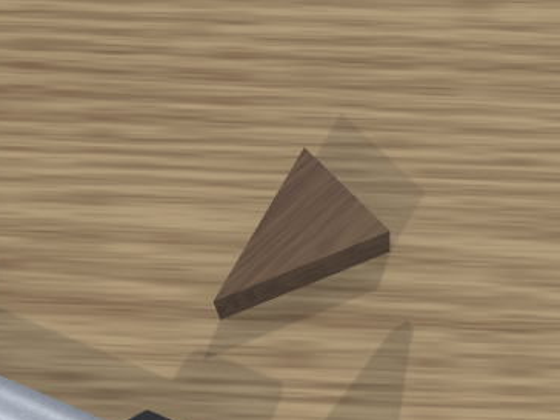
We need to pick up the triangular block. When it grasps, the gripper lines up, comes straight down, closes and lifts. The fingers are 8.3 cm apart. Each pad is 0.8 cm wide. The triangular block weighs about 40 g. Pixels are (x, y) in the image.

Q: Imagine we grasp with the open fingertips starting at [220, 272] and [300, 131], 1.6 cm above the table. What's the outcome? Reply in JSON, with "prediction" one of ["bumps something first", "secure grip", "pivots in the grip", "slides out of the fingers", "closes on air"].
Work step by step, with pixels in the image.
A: Way in: clear.
Between the pads: nothing. They close 0.3 cm to the side of it.
Answer: {"prediction": "closes on air"}
